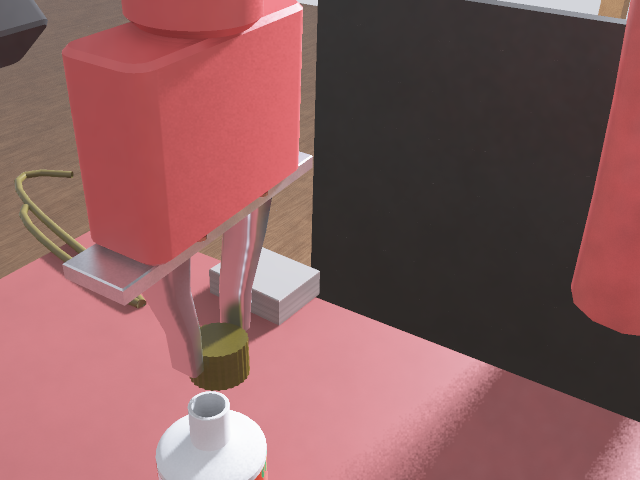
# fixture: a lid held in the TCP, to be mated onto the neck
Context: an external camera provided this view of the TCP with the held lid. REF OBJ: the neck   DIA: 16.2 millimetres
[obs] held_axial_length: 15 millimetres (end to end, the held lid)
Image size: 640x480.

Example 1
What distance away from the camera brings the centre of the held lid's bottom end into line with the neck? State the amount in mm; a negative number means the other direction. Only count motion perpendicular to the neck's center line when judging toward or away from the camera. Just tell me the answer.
-6.4
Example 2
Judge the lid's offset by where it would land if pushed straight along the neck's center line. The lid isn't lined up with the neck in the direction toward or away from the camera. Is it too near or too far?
Too far
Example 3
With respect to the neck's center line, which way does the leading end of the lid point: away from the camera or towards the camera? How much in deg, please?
Towards, 5 degrees
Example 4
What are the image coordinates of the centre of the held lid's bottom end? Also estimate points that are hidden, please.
(219, 372)
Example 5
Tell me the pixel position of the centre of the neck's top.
(208, 405)
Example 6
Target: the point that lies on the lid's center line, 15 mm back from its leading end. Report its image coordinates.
(217, 339)
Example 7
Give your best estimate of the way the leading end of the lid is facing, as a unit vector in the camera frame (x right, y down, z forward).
[0.00, 0.90, 0.44]
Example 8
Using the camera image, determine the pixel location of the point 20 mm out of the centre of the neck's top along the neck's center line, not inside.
(205, 365)
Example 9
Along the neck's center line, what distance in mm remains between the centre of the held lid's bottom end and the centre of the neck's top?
10.7 mm
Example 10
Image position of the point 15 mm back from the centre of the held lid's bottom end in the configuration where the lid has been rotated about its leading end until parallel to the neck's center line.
(217, 341)
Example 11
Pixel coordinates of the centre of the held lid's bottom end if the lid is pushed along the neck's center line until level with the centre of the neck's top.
(220, 392)
